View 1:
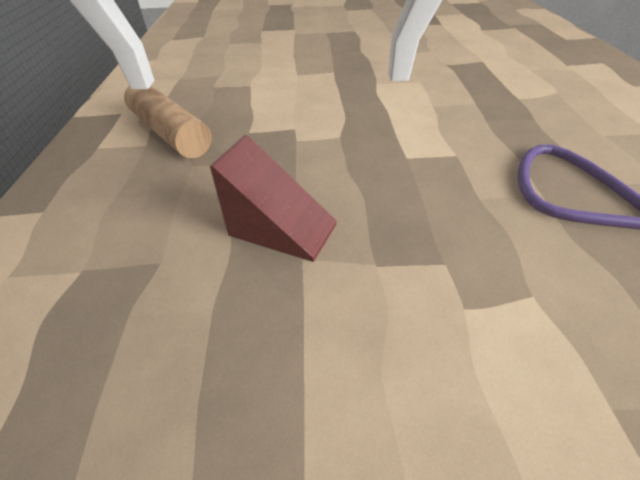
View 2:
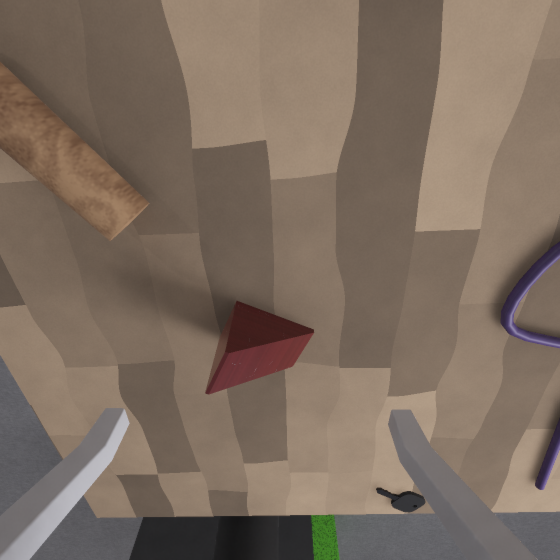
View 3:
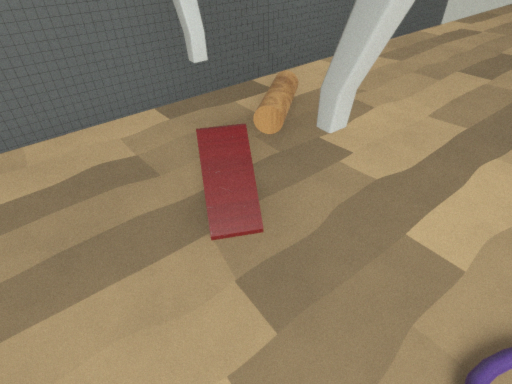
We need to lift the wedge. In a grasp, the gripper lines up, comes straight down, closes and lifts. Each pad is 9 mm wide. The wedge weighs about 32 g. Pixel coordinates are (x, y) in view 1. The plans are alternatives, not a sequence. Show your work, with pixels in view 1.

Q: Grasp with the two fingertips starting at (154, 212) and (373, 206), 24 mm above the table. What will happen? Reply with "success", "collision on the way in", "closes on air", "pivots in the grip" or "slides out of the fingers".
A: Way in: clear.
The fingers overlap it by 12 mm from their tips.
They meet a corner or a slope.
That's too steep for friction to hold.
Answer: slides out of the fingers

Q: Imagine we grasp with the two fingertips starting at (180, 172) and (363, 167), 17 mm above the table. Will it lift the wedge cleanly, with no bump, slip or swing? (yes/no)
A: Way in: clear.
Between the pads: nothing. They close 3 mm to the side of it.
Answer: no

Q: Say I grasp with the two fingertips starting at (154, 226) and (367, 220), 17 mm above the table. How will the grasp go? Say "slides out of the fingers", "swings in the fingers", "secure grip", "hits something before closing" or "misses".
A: Way in: clear.
The fingers overlap it by 18 mm from their tips.
They meet a corner or a slope.
That's too steep for friction to hold.
Answer: slides out of the fingers

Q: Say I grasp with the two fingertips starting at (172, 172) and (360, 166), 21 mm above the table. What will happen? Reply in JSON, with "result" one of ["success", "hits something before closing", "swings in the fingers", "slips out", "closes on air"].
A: Way in: clear.
The fingers overlap it by 23 mm from their tips.
They meet a corner or a slope.
That's too steep for friction to hold.
Answer: {"result": "slips out"}
